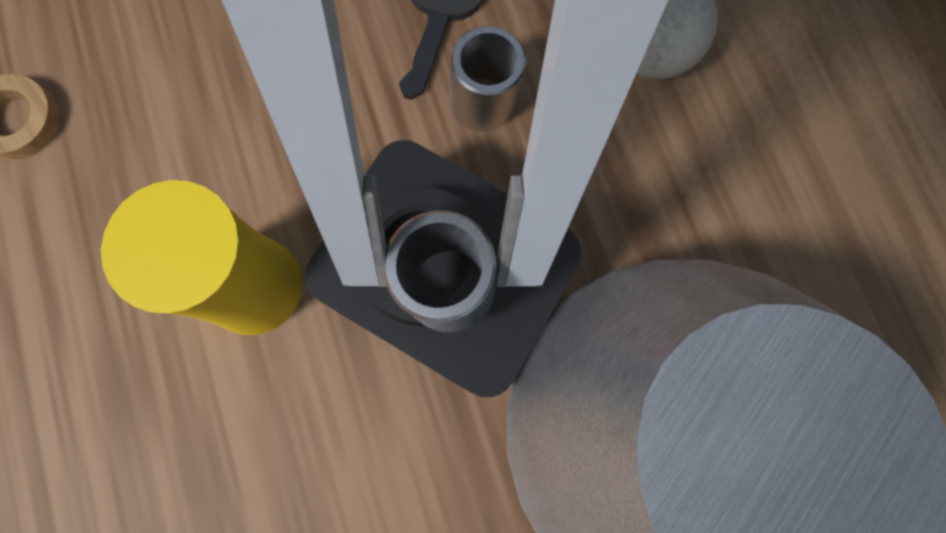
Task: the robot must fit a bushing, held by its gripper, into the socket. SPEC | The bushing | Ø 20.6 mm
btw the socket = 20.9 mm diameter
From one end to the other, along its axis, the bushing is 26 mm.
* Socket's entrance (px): (422, 253)
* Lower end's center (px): (449, 285)
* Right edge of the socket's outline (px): (467, 253)
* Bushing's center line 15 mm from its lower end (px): (443, 274)
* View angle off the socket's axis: 12 degrees
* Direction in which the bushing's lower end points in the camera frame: [0.09, 0.20, 0.98]

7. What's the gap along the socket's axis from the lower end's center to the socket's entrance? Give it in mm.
Unclear from nearly end-on: probably 0 to 6 mm. A side view would settle it.
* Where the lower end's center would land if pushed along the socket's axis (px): (449, 287)

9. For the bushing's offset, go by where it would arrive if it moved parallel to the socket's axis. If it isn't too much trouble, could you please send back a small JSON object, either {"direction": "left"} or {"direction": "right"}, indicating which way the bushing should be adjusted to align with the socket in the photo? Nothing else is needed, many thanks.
{"direction": "left"}

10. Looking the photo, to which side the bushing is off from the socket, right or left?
Right

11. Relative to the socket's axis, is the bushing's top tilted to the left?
Yes

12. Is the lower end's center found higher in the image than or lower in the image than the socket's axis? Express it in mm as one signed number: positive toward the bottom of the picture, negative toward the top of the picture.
8

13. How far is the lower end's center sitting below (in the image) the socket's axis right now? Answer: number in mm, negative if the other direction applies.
8
